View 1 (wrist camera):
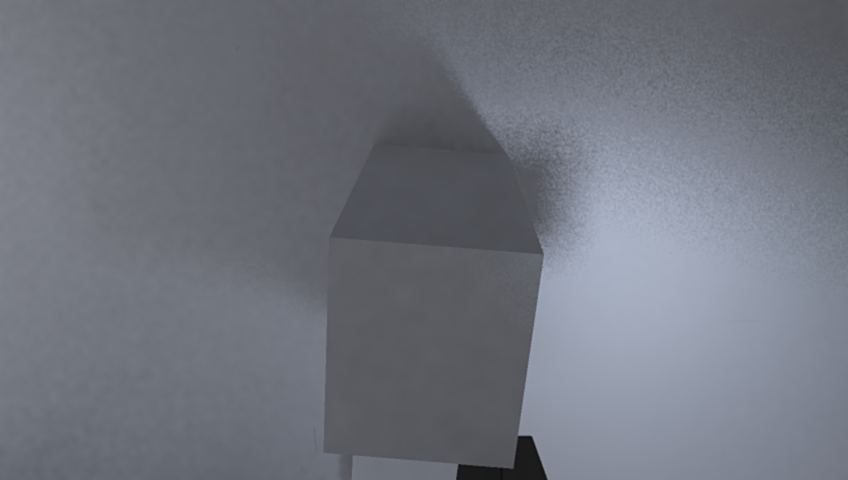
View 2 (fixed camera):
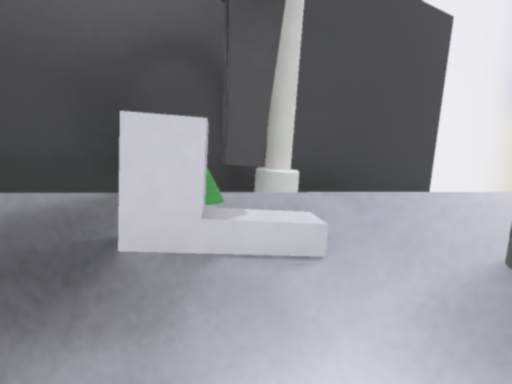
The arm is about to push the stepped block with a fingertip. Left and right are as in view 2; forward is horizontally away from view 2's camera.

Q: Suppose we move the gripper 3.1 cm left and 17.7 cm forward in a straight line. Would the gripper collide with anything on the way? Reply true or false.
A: false
